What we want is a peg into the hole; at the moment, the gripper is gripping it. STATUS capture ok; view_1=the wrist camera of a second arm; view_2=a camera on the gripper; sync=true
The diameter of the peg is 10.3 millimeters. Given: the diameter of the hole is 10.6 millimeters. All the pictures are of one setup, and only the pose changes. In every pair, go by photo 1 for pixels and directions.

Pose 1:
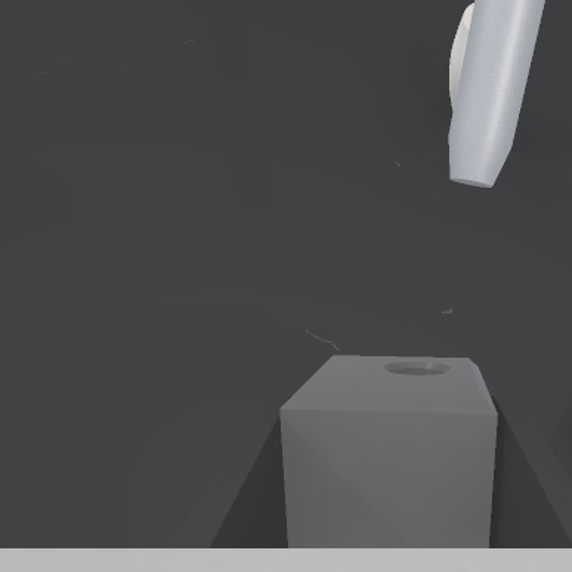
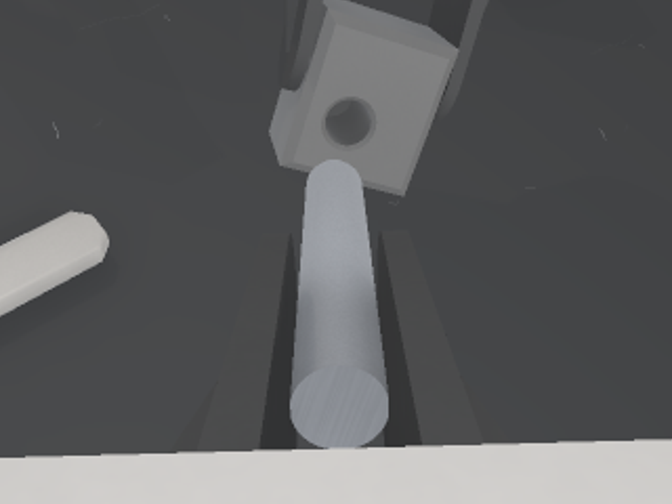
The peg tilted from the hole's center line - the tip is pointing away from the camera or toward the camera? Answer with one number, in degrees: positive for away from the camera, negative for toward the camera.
+1

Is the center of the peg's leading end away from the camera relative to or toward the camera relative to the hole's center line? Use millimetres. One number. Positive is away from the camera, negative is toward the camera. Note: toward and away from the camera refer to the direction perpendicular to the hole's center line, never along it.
+3

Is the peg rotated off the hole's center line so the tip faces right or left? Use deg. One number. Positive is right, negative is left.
-10
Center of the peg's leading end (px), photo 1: (471, 182)
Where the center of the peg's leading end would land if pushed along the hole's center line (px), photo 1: (462, 366)

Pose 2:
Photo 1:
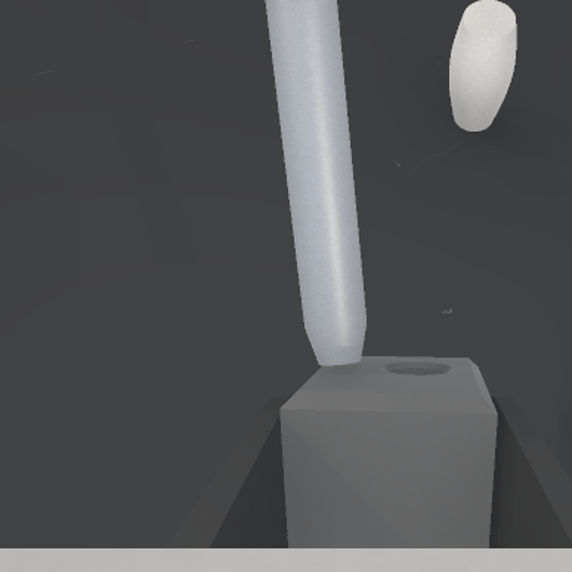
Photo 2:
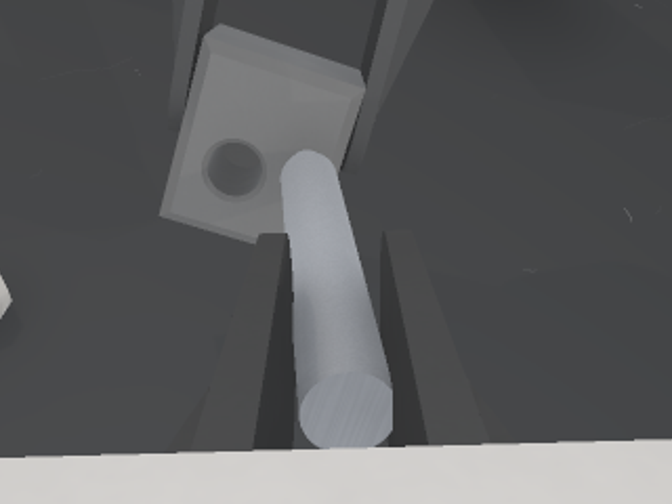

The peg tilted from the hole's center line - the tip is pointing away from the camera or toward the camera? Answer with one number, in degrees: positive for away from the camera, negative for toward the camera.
-3

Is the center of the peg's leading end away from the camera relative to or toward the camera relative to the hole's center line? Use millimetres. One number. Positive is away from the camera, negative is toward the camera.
-4

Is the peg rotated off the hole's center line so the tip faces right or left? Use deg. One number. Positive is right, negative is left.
+5
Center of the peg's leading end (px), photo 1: (339, 362)
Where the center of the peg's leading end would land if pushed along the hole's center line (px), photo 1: (340, 372)

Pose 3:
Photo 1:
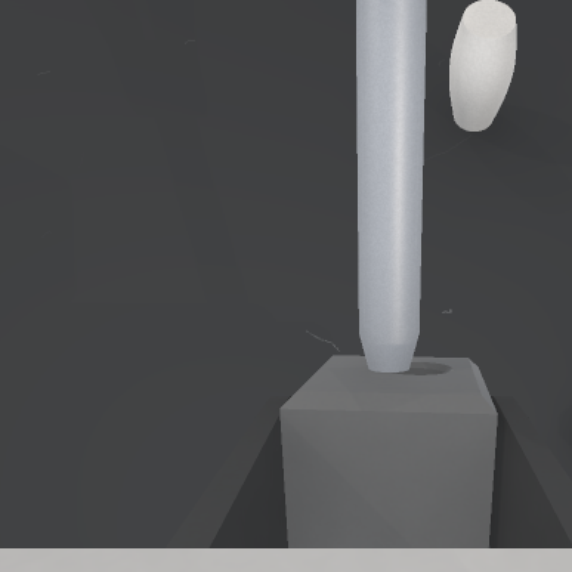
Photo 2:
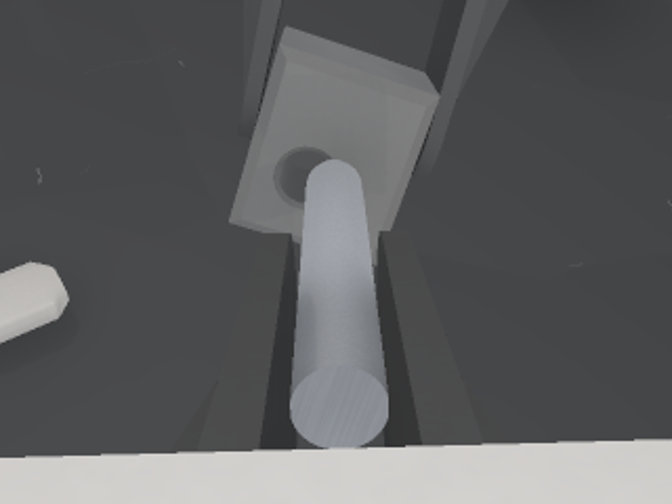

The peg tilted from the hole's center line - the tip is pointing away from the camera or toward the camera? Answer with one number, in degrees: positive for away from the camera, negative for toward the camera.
0

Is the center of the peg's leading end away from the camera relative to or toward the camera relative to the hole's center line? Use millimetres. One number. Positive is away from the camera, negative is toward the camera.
-2

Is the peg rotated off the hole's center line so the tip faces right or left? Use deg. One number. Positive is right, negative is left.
0
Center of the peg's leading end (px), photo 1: (388, 368)
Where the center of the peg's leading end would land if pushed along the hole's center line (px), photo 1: (388, 369)

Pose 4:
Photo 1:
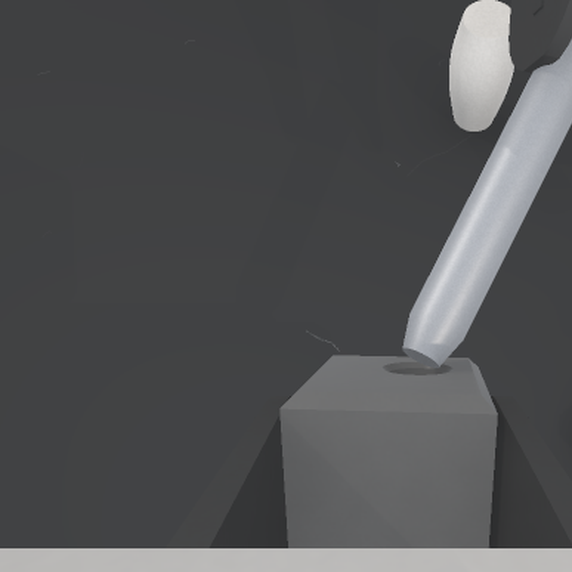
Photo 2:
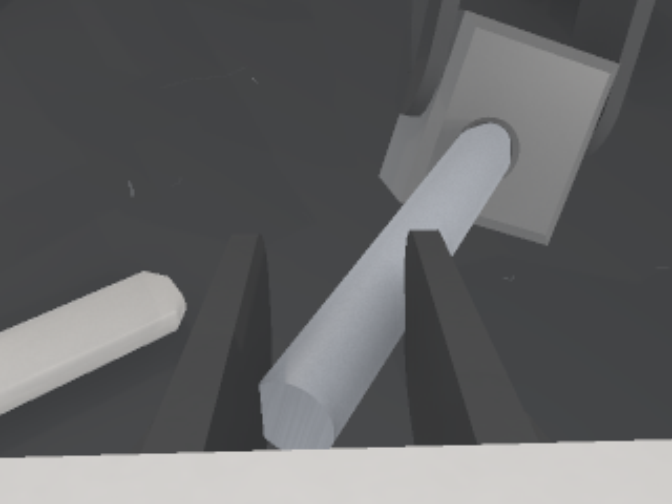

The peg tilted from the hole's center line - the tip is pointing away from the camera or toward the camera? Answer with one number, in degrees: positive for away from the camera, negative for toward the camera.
-24

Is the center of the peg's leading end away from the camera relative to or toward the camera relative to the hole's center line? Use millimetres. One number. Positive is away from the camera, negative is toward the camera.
-2

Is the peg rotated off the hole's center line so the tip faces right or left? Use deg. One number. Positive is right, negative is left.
-25
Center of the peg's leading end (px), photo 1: (420, 358)
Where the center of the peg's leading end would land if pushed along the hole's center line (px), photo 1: (420, 370)

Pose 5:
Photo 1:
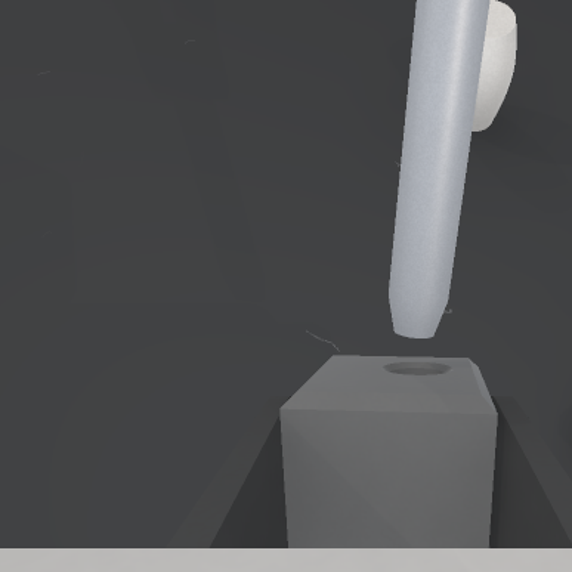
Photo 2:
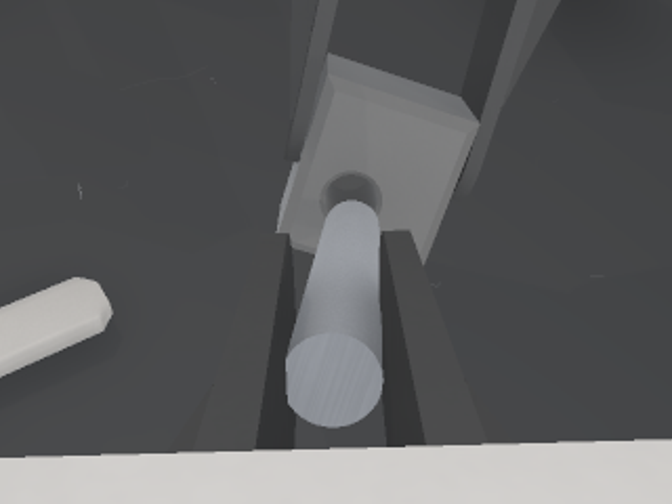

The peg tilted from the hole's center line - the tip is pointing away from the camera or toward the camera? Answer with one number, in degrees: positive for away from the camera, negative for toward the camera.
+7

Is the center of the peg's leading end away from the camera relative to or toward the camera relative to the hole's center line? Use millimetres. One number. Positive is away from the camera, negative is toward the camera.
+2

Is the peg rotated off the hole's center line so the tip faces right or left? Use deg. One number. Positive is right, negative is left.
-5
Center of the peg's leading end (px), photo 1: (414, 332)
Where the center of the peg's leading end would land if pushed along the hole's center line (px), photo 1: (413, 366)
